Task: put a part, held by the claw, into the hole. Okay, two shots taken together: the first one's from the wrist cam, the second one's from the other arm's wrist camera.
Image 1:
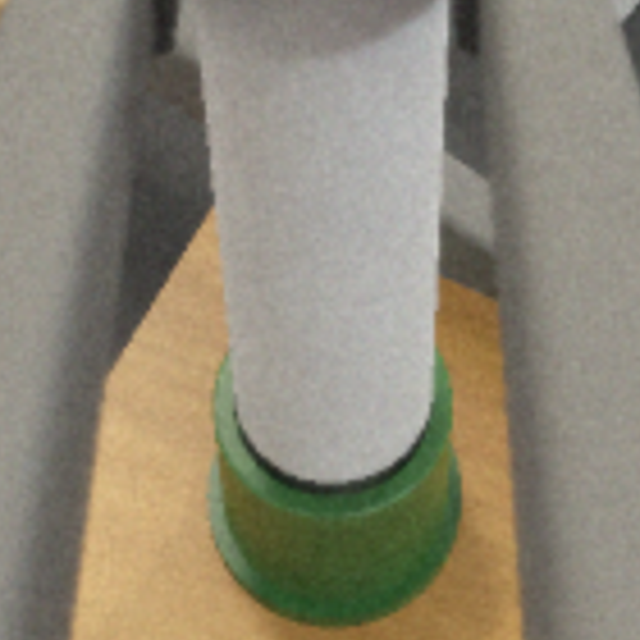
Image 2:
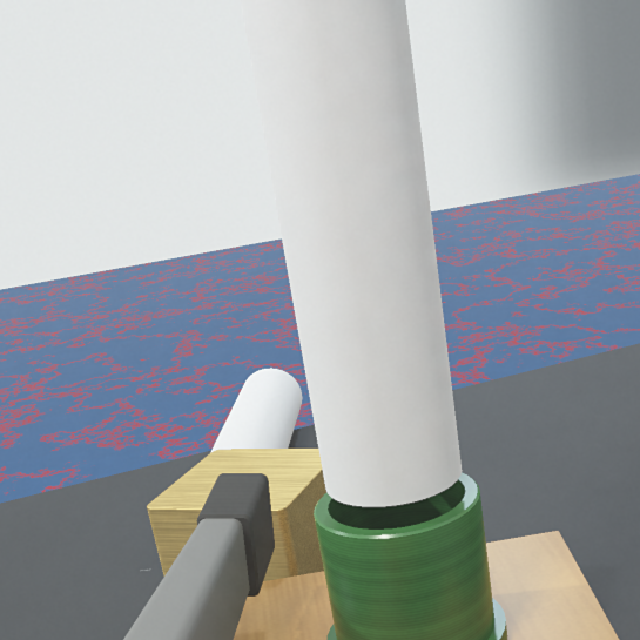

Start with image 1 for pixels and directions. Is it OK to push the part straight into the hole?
Yes. It's lined up and straight, so guide it straight in.
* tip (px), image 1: [333, 386]
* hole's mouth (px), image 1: [332, 400]
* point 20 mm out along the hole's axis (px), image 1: [330, 324]
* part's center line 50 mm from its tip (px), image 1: [326, 173]
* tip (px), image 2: [393, 476]
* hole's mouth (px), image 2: [396, 498]
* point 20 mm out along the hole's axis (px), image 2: [380, 390]
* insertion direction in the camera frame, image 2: [0.11, 0.92, 0.37]
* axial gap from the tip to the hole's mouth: 3.9 mm
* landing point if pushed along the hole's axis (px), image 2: [397, 497]
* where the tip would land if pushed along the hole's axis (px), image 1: [333, 401]
